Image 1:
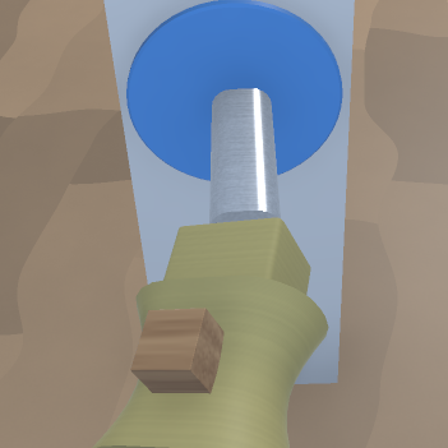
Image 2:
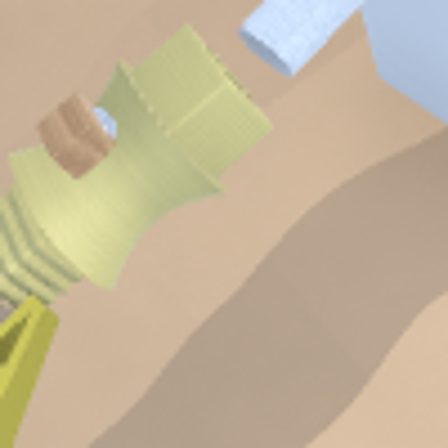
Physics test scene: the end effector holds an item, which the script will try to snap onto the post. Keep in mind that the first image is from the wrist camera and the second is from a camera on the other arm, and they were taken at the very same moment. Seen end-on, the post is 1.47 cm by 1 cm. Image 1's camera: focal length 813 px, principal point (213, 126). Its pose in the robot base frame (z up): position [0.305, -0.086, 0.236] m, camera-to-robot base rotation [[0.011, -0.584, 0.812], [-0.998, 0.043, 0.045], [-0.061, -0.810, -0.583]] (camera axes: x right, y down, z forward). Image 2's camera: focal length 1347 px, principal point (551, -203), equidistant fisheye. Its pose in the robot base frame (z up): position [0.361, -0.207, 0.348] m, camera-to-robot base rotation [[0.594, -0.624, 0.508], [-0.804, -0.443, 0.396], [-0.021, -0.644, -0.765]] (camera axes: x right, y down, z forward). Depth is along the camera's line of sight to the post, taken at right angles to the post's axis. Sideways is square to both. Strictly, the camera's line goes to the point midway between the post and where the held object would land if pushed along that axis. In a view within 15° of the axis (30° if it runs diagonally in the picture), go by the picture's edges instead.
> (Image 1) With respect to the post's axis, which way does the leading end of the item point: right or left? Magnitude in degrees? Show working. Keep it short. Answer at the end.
Leading end at (245, 247)
30 mm back along its center line: (211, 395)
If it were straight, that would be at (249, 378)
The difference has a component of 38.7 px left
At about 6.09 px/mm, that's 38.7 / 6.09 = 6.4 mm
Its rear end leans asin(6.4 / 30) = 12° that way, so its leading end points right
Answer: Right, 12°
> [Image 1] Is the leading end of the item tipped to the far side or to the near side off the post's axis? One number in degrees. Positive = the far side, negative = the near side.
-12
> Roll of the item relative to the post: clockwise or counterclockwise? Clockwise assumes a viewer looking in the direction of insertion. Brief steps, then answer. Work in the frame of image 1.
Across its leading end, its midline runs from (195, 251) to (297, 243)
Matched to the post, that would run from (190, 240) to (301, 255)
So it's rolled about 20° counterclockwise
Answer: Counterclockwise
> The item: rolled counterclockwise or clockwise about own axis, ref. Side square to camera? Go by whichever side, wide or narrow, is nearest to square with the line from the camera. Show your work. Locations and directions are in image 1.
Across its leading end, its midline runs from (195, 251) to (297, 243)
Square to the camera, that would run from (190, 234) to (300, 260)
So it's rolled about 30° counterclockwise
Answer: Counterclockwise
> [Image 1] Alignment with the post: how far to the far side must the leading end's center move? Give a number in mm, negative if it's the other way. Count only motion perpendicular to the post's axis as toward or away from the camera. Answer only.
3.5
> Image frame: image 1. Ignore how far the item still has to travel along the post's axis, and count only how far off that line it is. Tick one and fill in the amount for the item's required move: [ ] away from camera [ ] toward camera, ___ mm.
Away from camera, 3.5 mm
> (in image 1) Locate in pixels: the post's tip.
(245, 229)
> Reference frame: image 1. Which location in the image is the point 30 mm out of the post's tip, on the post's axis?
(249, 348)
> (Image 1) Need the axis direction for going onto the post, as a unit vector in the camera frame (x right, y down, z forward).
[0.01, -0.58, 0.81]
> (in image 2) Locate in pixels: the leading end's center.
(230, 75)
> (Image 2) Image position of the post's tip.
(264, 52)
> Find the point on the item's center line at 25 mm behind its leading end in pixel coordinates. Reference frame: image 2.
(132, 158)
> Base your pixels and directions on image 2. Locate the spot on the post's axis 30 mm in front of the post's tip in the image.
(159, 161)
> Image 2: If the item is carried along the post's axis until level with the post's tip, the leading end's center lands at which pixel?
(261, 43)
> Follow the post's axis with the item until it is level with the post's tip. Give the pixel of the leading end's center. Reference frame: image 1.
(244, 216)
